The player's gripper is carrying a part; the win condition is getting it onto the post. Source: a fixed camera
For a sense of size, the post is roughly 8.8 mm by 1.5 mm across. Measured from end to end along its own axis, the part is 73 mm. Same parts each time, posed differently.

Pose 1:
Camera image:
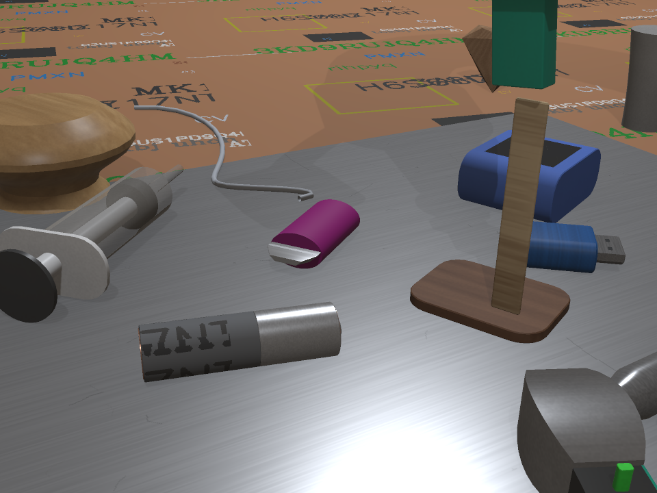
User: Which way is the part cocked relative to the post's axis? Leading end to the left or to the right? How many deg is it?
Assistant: right, 6°
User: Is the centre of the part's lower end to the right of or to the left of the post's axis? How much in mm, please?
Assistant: left, 2.8 mm
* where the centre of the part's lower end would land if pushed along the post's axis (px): (521, 97)

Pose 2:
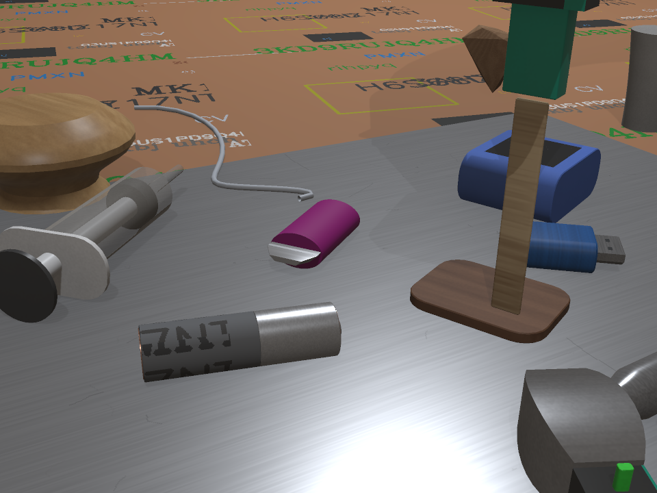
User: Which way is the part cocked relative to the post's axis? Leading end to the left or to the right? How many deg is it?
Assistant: 0°
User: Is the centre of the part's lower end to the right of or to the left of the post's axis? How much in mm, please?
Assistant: 0.0 mm
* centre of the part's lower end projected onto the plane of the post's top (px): (532, 100)

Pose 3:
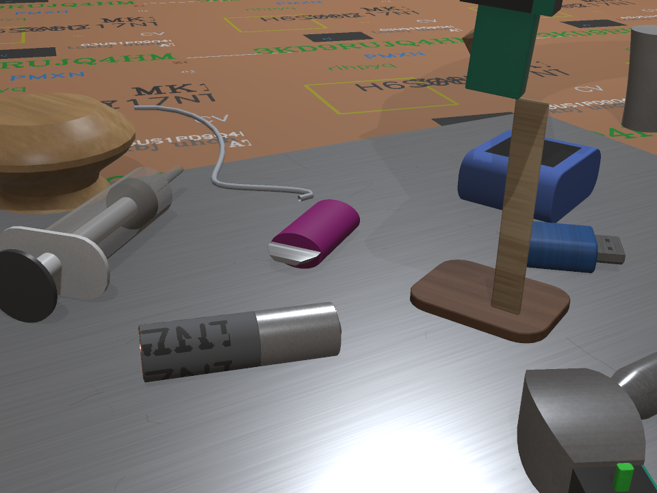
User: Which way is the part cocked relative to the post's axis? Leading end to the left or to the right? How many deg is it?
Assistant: left, 4°
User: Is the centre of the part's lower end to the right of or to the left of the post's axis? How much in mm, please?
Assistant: left, 9.6 mm
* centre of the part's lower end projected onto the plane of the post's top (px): (494, 93)

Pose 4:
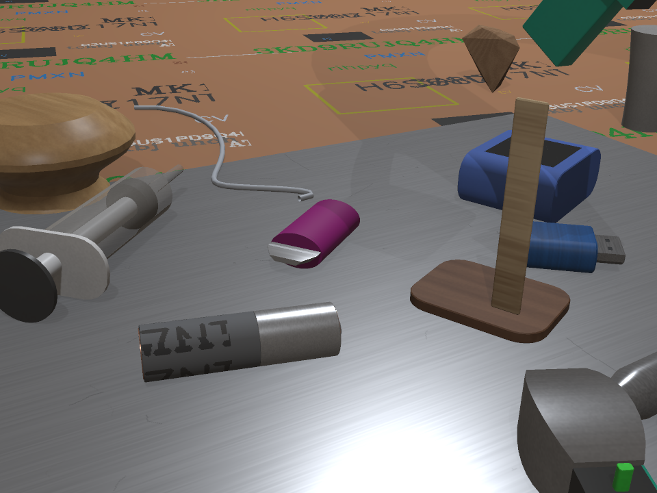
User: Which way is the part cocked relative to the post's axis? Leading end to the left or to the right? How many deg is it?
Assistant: left, 31°
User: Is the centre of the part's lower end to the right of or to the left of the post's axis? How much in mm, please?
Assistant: right, 1.6 mm
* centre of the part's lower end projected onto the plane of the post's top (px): (539, 98)

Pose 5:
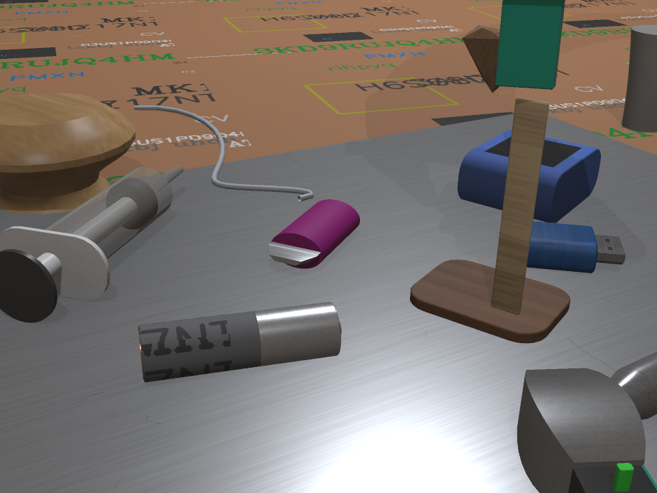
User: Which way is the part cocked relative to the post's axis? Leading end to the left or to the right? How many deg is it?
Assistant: right, 1°
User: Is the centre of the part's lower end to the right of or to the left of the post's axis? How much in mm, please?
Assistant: left, 2.2 mm
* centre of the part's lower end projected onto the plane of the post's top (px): (523, 98)

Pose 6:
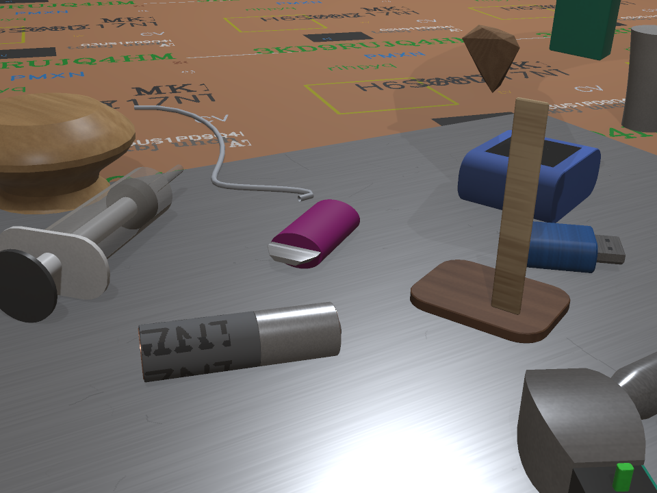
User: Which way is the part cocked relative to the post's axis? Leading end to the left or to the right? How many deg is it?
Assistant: left, 1°
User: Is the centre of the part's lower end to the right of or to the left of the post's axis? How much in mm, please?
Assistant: right, 9.9 mm
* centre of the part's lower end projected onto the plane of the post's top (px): (573, 87)

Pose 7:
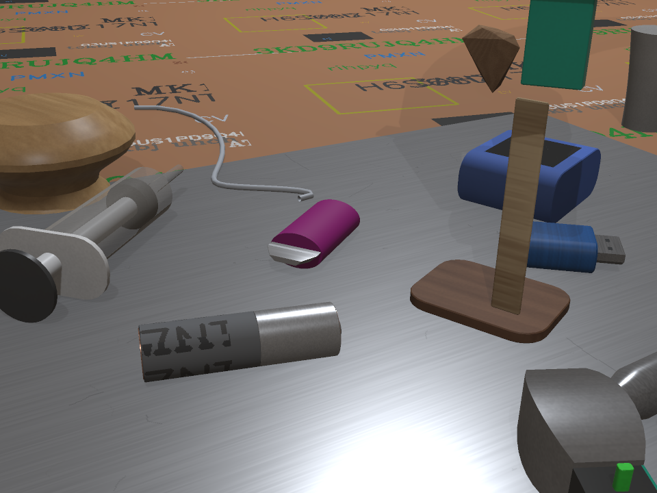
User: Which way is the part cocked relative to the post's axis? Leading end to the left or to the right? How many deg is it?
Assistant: 0°
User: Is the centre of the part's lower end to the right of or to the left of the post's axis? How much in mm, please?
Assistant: right, 4.3 mm
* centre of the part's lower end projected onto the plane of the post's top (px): (549, 109)
